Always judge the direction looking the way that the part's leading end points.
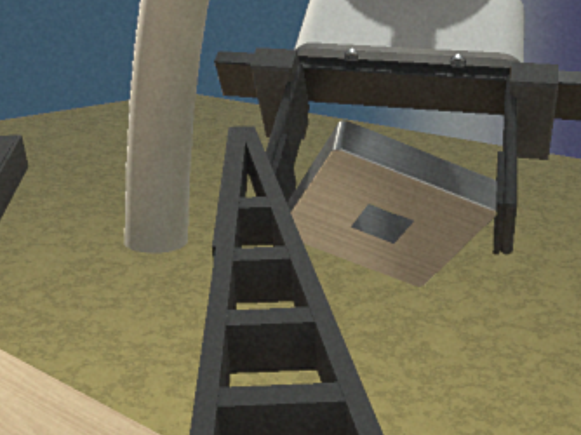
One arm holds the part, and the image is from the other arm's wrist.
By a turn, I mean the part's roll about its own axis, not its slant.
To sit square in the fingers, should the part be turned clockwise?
Yes
